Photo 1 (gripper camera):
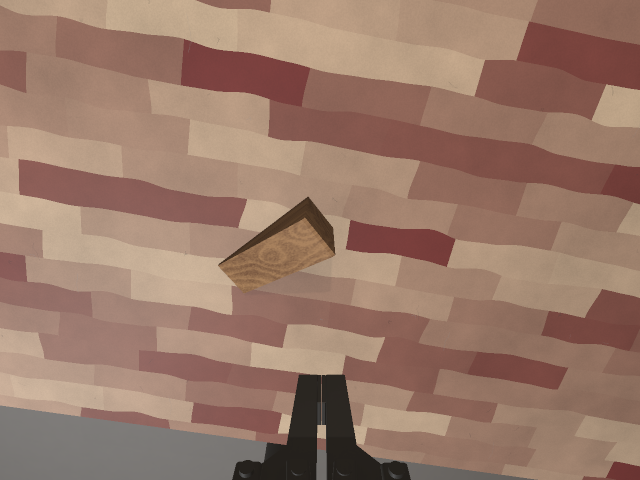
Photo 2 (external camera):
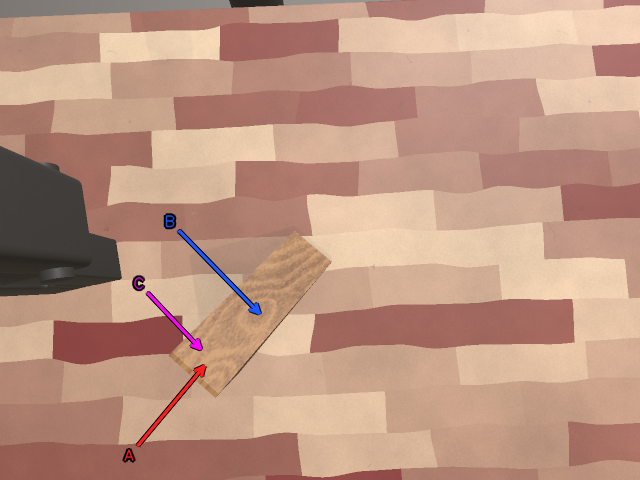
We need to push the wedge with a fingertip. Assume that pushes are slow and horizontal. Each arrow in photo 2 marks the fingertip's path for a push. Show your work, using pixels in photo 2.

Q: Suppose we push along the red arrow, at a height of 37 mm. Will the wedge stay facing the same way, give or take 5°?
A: Center of mass: [248, 319]
Path: [138, 445] to [203, 366]
The line of the push goes through the center of mass.
That leaves almost no lever to turn it.
Answer: Yes.
